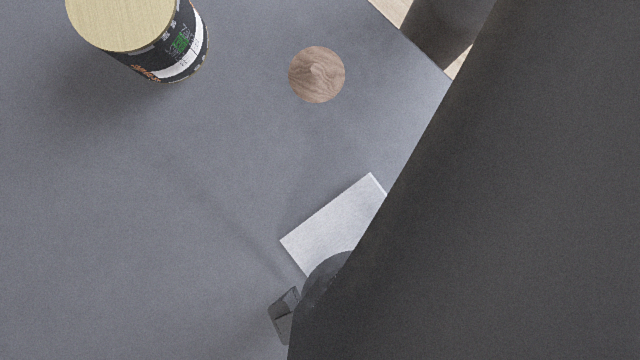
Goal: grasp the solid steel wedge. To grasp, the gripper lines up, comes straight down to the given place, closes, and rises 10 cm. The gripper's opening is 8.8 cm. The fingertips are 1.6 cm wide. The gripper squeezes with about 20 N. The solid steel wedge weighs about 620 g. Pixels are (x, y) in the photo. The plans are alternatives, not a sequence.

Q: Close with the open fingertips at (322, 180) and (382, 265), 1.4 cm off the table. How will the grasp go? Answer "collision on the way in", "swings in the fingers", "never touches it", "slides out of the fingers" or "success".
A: success

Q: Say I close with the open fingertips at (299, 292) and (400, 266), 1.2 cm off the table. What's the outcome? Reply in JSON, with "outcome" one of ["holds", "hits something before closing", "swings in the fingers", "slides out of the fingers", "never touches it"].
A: {"outcome": "never touches it"}

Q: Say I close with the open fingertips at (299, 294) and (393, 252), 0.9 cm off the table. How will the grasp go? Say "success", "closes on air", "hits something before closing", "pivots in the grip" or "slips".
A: slips
